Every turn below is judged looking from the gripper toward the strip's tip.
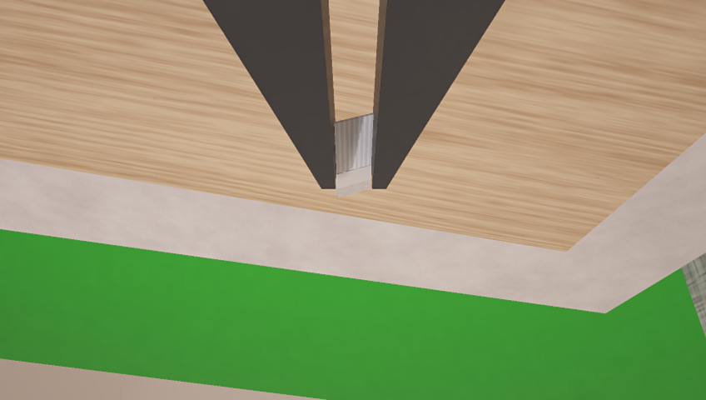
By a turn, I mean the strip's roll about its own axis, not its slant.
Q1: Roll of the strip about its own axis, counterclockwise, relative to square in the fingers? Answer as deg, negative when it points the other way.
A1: 20
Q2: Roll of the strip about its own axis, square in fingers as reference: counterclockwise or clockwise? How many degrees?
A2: 20 degrees counterclockwise
